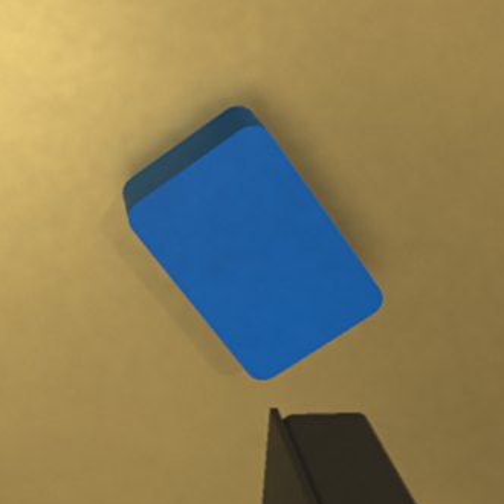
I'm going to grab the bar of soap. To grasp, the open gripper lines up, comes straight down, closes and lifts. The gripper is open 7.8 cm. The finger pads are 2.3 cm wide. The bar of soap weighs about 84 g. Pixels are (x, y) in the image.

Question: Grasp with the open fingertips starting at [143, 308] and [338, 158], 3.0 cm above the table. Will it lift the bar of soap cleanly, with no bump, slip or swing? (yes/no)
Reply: no
